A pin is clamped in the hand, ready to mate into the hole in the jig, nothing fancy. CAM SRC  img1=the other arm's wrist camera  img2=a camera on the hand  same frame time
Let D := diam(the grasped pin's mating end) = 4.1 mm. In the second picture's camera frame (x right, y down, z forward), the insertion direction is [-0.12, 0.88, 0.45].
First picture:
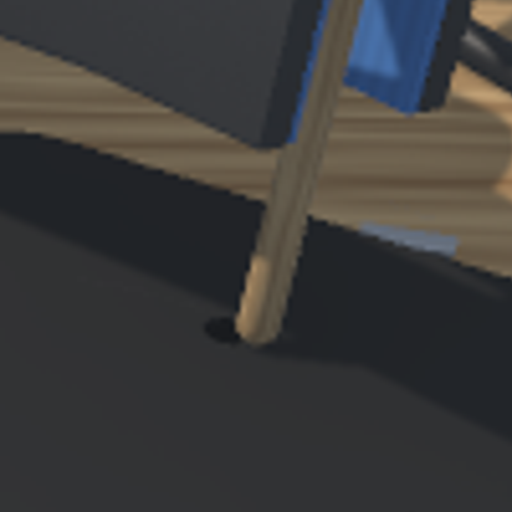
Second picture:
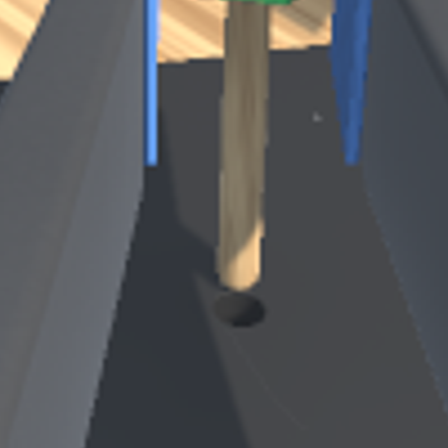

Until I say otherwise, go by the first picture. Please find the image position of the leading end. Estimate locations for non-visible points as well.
(254, 342)

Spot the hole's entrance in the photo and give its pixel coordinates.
(229, 330)

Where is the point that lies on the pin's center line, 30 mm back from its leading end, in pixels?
(328, 48)

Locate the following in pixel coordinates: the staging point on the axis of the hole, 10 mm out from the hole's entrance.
(244, 240)

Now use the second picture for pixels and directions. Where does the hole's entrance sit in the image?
(239, 308)

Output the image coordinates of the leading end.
(237, 284)

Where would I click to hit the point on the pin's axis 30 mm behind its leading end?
(247, 35)

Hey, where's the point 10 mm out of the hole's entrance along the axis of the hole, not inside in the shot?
(254, 231)

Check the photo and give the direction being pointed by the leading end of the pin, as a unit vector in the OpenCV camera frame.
[-0.01, 0.89, 0.46]

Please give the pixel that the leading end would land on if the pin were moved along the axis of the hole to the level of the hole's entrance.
(237, 286)

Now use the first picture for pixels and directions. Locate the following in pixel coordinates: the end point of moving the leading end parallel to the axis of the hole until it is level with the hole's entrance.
(253, 344)

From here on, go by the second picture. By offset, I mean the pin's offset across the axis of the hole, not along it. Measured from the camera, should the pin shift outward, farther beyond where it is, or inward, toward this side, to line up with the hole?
Inward

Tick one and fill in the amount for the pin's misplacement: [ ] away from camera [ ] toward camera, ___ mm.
Away from camera, 3 mm

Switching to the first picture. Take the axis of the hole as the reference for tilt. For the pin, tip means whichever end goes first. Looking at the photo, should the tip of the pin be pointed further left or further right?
It should be pointed further right.

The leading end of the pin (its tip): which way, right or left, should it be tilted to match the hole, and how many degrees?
Right, 4°
